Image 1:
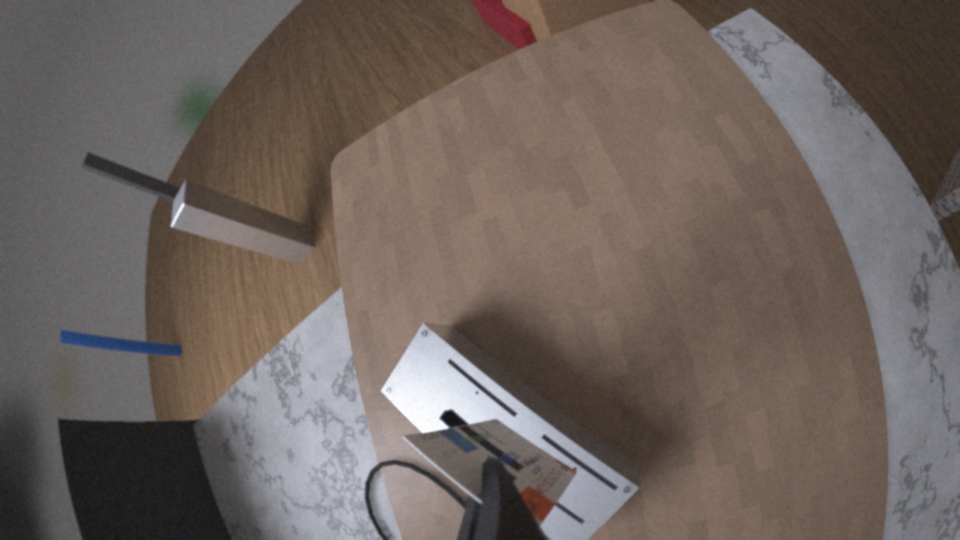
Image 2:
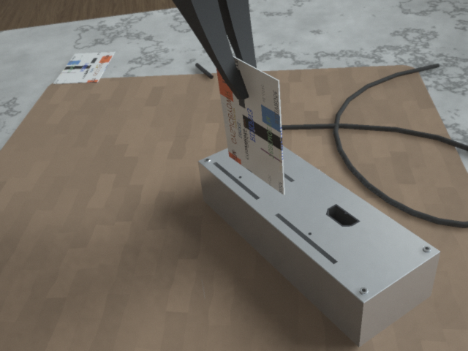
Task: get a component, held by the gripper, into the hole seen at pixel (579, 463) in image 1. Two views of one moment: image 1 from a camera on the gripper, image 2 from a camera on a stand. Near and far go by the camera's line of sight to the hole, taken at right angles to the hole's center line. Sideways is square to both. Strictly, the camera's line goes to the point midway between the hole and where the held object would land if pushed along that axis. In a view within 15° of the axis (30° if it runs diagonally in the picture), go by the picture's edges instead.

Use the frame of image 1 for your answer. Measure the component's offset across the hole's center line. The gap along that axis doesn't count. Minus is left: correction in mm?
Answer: 27 mm
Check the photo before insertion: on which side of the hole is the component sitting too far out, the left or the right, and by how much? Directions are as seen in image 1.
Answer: The left, 27 mm
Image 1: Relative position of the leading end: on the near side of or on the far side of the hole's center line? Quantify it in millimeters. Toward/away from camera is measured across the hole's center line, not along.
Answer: 5 mm to the near side
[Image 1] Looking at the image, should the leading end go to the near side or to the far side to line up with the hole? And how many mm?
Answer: 5 mm to the far side
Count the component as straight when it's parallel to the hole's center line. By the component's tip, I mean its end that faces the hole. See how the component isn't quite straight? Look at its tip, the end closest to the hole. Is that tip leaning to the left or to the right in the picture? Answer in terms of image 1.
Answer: Right
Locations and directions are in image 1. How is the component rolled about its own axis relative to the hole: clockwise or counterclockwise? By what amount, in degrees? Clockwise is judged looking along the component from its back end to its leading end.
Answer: 5.9 degrees counterclockwise
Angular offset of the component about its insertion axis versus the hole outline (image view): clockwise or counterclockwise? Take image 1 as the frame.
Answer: counterclockwise
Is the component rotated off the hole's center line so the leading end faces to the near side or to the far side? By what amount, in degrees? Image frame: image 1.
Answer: 5.8 degrees to the far side
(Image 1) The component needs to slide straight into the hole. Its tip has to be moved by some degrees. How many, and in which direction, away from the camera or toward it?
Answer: 5.8 degrees, toward the camera.
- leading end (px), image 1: (535,445)
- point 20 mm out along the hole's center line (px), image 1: (574,475)
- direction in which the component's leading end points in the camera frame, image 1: [0.41, 0.31, 0.86]
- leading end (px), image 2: (255,174)
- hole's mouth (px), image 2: (235,179)
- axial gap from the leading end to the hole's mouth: 20 mm
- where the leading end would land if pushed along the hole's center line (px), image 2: (257,198)
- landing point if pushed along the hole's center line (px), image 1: (543,436)
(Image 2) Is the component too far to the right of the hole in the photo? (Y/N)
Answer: Y
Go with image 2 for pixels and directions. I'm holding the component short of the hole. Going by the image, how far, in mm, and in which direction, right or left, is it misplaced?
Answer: 14 mm, right
